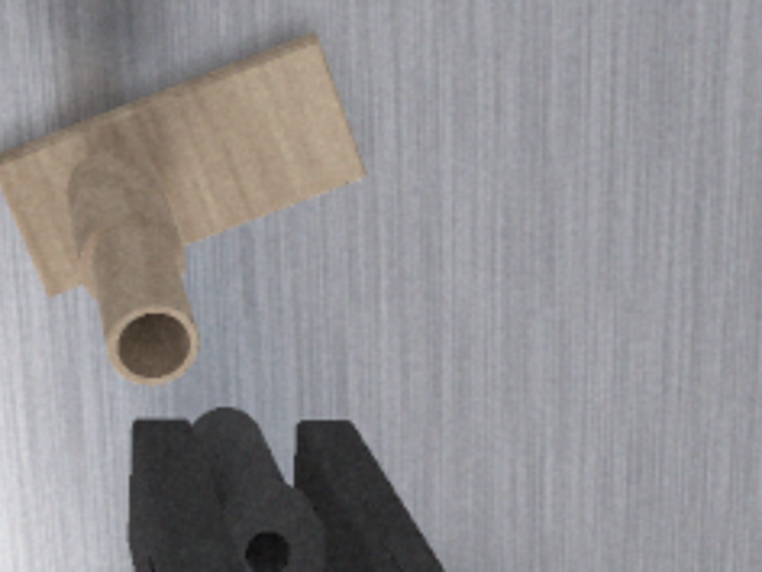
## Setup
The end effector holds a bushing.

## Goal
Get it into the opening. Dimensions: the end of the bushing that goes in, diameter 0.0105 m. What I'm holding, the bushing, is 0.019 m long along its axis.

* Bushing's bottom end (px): (224, 446)
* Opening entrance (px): (153, 345)
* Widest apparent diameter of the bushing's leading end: 80 px
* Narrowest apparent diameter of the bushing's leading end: 77 px
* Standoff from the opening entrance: 0.0191 m
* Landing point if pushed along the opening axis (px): (193, 346)
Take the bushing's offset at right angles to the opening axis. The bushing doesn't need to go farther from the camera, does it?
No, it doesn't.
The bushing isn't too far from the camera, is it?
Yes, it is.
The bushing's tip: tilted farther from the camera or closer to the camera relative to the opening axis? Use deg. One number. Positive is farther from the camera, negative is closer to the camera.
+10
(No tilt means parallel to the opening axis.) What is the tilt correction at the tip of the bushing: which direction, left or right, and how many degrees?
Right, 3°
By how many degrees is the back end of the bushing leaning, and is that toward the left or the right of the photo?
3°, toward the right.
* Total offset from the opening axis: 0.0060 m
